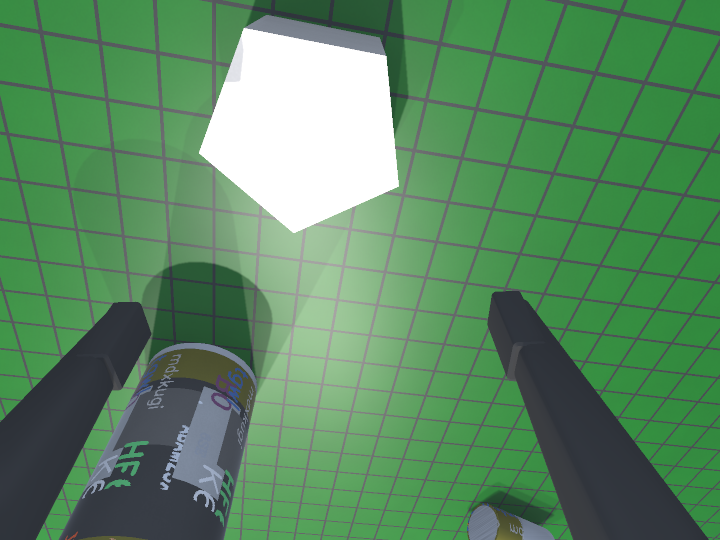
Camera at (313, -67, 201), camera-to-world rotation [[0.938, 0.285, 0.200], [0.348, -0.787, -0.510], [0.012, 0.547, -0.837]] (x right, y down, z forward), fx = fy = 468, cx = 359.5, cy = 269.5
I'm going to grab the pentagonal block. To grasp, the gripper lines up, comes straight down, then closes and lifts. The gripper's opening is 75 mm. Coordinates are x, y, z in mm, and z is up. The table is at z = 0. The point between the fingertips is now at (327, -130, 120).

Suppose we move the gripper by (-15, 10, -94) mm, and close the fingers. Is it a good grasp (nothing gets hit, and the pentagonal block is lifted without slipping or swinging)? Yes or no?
Yes

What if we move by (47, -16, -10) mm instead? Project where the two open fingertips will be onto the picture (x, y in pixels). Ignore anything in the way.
(327, 382) and (600, 374)

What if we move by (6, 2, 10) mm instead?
(161, 348) and (533, 337)
